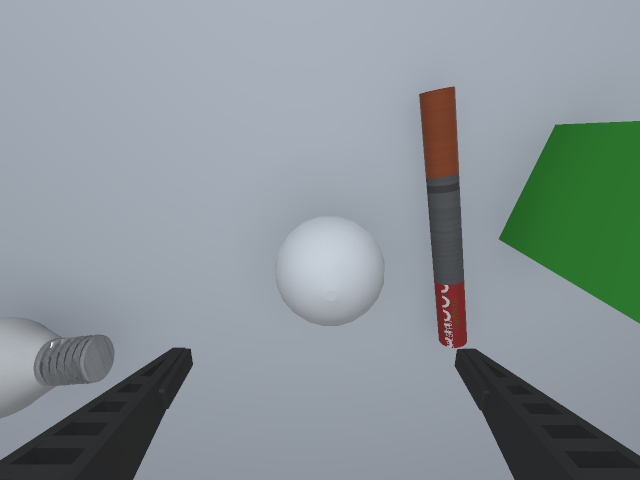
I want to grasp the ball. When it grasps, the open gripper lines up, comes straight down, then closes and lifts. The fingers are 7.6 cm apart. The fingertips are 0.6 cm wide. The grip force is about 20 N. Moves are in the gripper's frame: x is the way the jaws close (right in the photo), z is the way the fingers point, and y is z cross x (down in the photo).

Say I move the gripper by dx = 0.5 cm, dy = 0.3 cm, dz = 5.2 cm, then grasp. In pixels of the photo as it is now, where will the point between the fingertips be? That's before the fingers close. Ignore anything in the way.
(334, 287)

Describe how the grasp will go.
It slips out of the fingers as they lift.

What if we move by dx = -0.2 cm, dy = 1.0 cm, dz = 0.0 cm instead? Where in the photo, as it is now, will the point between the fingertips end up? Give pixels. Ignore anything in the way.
(317, 385)

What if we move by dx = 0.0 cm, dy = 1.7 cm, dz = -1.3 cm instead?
(323, 443)

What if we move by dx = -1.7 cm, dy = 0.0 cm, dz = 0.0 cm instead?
(263, 356)

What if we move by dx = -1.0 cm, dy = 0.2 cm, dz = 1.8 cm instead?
(292, 326)
